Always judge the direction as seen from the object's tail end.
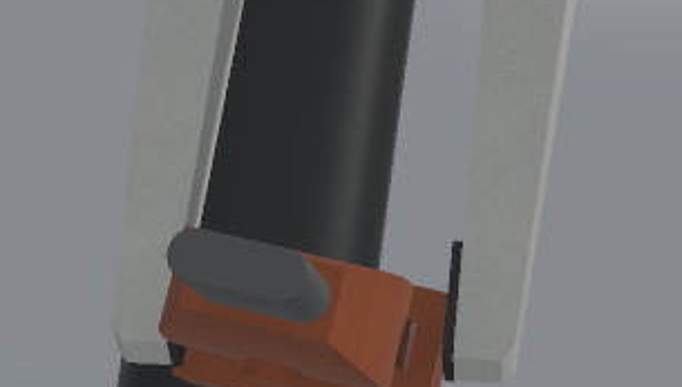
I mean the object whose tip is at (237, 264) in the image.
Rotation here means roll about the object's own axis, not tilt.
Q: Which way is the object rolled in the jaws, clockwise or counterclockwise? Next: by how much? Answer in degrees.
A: counterclockwise, 10.5 degrees

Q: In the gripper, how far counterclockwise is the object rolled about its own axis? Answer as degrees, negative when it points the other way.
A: 10.5
